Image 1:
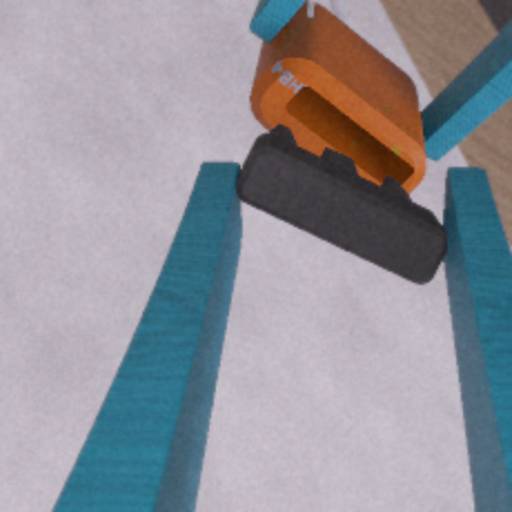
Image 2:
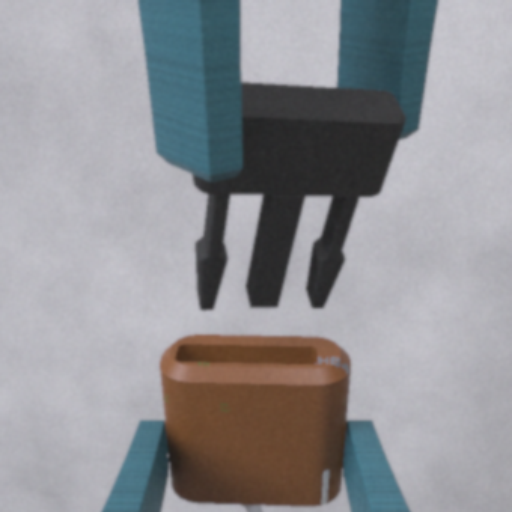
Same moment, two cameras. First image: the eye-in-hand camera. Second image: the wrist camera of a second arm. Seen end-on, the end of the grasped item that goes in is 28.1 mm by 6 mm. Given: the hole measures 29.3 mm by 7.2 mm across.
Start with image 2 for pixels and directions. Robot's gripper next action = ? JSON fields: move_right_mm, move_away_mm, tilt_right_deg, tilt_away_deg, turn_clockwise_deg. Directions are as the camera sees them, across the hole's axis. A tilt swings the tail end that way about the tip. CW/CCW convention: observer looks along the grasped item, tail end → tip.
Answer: {"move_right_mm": -3.1, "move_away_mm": -1.6, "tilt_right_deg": -9, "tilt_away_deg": 18, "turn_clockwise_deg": 14}

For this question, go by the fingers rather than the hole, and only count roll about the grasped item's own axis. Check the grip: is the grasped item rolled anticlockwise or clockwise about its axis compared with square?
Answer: Clockwise
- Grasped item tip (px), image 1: (332, 166)
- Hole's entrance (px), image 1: (350, 139)
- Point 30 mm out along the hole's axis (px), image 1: (349, 221)
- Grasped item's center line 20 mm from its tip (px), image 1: (337, 187)
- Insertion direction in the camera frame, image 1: [0.00, -0.42, 0.91]
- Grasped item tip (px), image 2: (261, 298)
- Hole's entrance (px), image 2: (246, 354)
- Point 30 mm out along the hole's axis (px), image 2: (244, 214)
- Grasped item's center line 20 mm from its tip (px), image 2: (278, 218)
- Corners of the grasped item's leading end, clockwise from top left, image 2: (196, 288), (318, 287), (324, 308), (200, 310)
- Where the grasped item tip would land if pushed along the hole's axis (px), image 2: (261, 350)
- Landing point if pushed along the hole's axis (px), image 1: (333, 136)

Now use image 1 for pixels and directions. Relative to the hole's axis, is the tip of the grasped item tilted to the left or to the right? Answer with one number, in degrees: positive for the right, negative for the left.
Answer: -3.1
